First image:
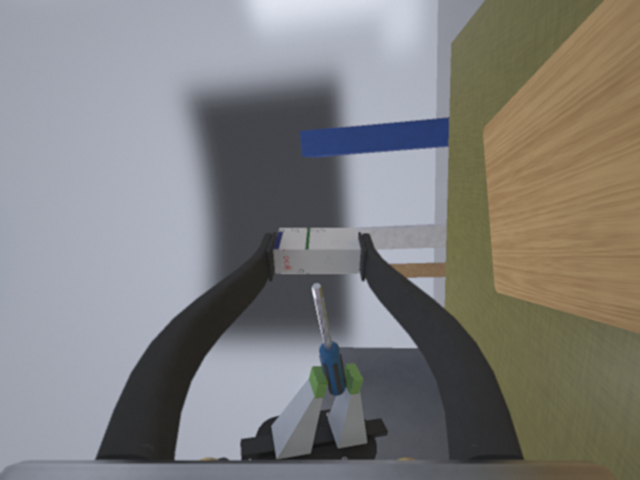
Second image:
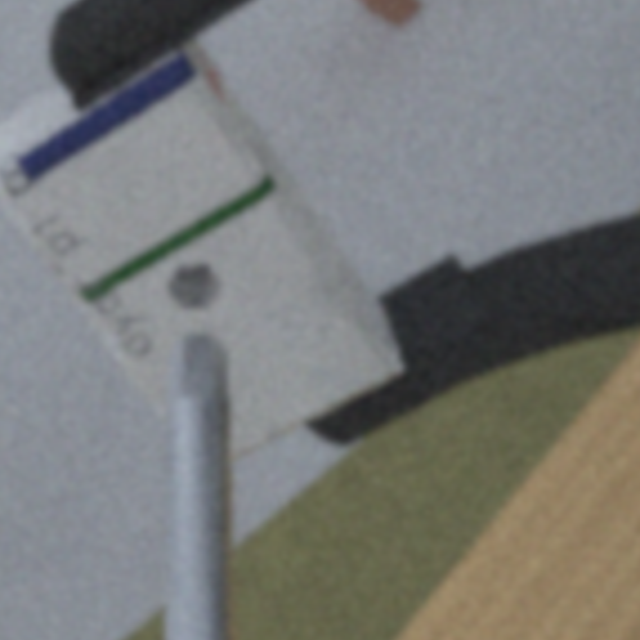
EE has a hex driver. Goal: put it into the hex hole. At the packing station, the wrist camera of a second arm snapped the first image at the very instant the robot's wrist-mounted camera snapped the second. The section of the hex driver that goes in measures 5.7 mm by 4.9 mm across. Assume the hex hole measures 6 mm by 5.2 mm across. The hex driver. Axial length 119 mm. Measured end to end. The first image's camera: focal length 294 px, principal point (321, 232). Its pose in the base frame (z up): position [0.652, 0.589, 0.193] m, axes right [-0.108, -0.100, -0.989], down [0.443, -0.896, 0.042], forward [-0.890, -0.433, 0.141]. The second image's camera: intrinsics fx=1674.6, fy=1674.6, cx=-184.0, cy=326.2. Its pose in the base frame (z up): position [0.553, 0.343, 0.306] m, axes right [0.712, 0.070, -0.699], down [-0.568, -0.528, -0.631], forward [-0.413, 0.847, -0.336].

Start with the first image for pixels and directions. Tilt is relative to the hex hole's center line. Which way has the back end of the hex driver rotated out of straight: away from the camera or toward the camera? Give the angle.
Away from the camera, 8°
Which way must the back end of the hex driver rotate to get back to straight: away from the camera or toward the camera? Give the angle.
Toward the camera, 8°
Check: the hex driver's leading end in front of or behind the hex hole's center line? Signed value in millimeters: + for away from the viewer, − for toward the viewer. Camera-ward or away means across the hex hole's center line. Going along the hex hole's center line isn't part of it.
0
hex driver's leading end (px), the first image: (316, 286)
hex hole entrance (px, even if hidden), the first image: (318, 262)
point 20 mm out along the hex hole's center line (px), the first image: (318, 290)
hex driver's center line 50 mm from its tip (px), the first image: (326, 337)
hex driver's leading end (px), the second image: (198, 351)
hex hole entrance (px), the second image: (194, 286)
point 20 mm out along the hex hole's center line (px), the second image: (206, 377)
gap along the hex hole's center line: 17 mm
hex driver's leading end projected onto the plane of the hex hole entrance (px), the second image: (189, 278)
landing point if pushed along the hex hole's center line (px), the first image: (316, 262)
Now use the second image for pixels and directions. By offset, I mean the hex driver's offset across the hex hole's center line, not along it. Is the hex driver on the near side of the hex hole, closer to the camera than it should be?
Yes
